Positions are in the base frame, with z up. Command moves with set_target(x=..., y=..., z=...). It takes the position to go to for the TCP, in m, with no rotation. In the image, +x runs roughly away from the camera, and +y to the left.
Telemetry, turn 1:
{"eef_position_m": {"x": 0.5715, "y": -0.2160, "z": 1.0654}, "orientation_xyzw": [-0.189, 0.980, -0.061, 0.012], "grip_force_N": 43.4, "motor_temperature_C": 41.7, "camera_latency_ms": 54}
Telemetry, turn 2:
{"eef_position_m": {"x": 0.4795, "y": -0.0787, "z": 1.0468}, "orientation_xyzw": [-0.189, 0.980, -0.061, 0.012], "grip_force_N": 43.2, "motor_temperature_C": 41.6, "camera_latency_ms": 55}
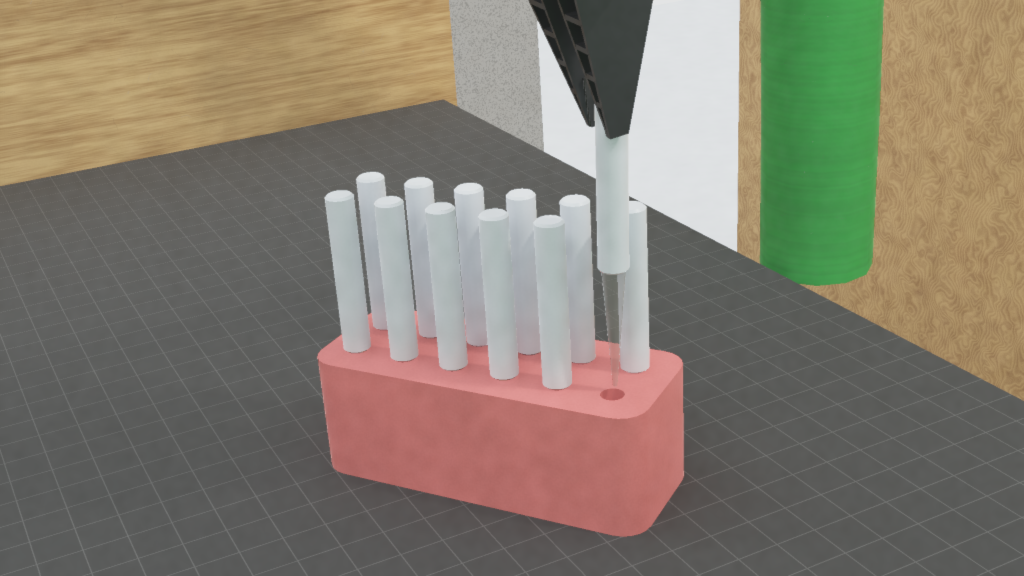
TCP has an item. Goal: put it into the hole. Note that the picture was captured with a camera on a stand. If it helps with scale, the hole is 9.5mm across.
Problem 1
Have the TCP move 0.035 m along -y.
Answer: set_target(x=0.4795, y=-0.1137, z=1.0468)

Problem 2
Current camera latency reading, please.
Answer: 55 ms

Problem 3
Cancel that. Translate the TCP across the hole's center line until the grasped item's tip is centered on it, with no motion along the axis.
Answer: set_target(x=0.4771, y=-0.0774, z=1.0468)
